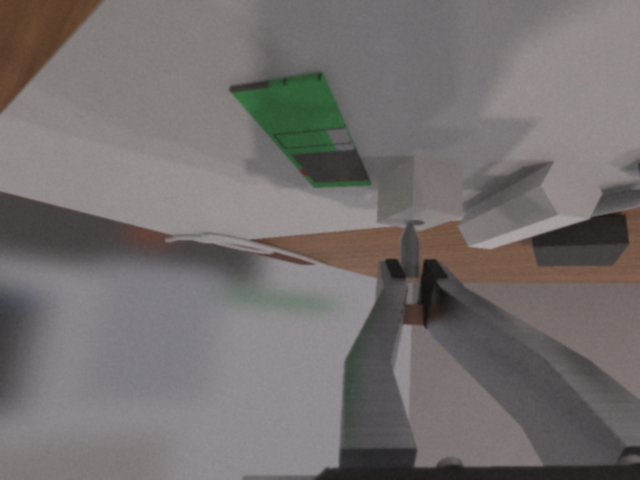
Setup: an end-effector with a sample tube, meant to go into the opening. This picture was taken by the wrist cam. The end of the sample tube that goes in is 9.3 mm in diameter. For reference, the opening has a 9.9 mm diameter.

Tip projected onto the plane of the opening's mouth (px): (410, 220)
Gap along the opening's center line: 0.2 mm
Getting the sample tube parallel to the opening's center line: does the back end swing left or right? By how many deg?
1° left
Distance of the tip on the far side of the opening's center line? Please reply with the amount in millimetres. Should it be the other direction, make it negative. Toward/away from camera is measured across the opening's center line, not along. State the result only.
-3.3
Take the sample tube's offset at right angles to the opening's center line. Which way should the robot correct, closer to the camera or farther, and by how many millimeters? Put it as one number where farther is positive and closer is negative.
+3.3 mm
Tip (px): (409, 221)
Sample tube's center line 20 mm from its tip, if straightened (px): (408, 264)
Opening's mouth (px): (413, 222)
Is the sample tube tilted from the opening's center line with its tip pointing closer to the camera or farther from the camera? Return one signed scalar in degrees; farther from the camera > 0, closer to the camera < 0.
-2
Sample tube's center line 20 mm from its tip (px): (409, 264)
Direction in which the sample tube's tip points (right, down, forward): [0.05, -0.98, 0.20]
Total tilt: 2°
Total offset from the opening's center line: 3.8 mm
